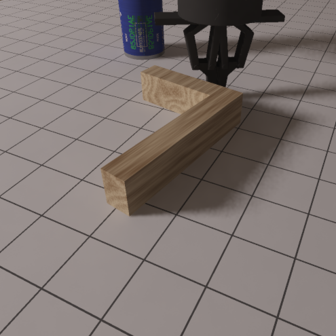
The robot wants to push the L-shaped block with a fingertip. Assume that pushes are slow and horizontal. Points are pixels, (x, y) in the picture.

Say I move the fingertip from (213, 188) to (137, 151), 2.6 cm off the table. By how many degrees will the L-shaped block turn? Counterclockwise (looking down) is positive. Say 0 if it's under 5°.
-17
